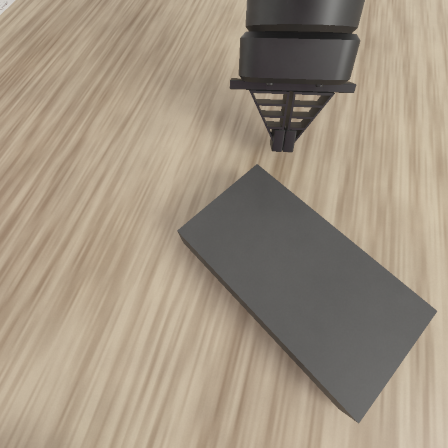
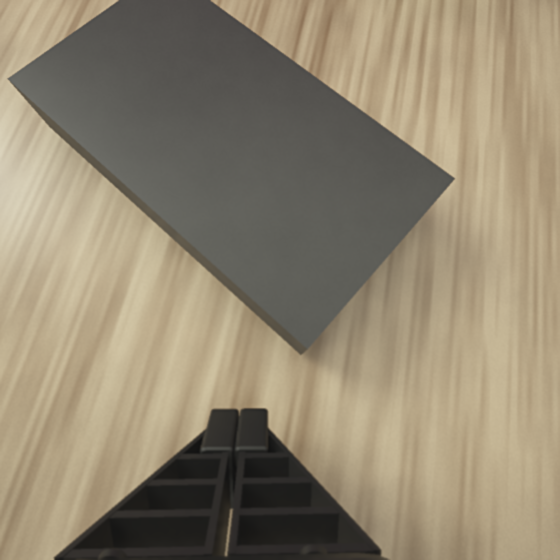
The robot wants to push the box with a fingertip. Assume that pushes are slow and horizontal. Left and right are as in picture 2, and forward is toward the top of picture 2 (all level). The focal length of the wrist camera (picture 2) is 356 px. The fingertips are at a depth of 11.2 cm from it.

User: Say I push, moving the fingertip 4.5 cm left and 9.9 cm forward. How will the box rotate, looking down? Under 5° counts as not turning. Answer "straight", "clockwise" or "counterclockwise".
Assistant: clockwise
